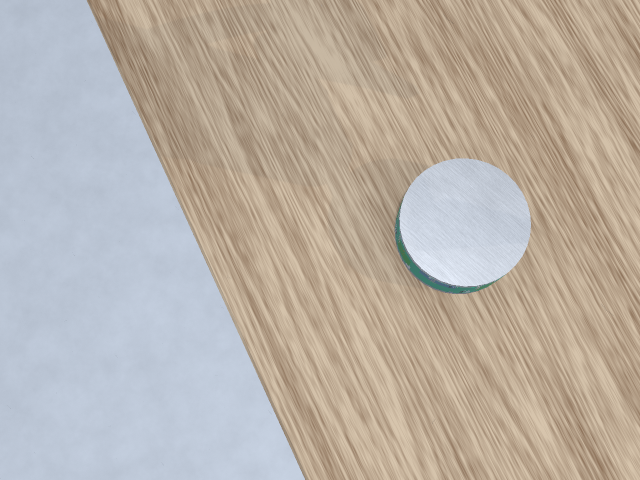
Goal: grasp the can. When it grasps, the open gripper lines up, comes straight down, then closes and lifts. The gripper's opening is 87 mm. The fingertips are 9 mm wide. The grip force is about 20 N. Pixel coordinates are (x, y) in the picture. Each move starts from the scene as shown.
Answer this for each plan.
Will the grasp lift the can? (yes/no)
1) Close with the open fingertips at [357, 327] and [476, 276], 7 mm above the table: no
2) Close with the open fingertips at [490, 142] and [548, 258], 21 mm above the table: no
